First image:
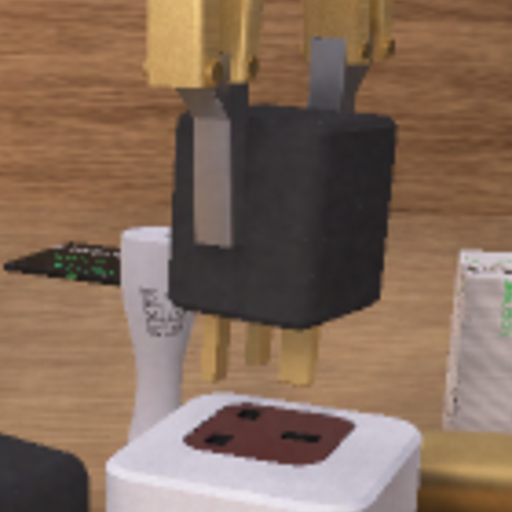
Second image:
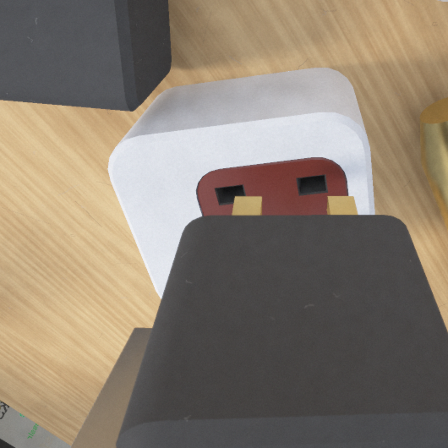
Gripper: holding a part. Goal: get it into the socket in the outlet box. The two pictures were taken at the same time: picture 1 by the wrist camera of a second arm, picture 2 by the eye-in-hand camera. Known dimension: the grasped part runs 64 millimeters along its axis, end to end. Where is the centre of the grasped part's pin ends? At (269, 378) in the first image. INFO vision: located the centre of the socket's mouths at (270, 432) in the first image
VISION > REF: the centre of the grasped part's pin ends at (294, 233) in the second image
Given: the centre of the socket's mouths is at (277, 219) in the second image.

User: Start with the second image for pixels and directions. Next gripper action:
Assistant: Swing the part's rear end 2.2 degrees left, pivoting on its tip. Roll it 9.3 degrees counterclockwise, as seen from its rear end. Move the part 4.7 mm left and 4.0 mm to the far side. Then guide it straight in.
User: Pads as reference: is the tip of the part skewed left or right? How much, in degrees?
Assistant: 3.2 degrees left
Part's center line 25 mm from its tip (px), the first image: (277, 278)
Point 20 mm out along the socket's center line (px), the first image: (275, 353)
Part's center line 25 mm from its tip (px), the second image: (296, 306)
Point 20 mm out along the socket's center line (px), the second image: (273, 265)
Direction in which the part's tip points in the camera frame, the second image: [-0.05, -0.52, 0.85]
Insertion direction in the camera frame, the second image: [-0.02, -0.52, 0.86]
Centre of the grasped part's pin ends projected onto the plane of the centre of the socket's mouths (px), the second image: (295, 208)
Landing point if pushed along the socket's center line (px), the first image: (267, 424)
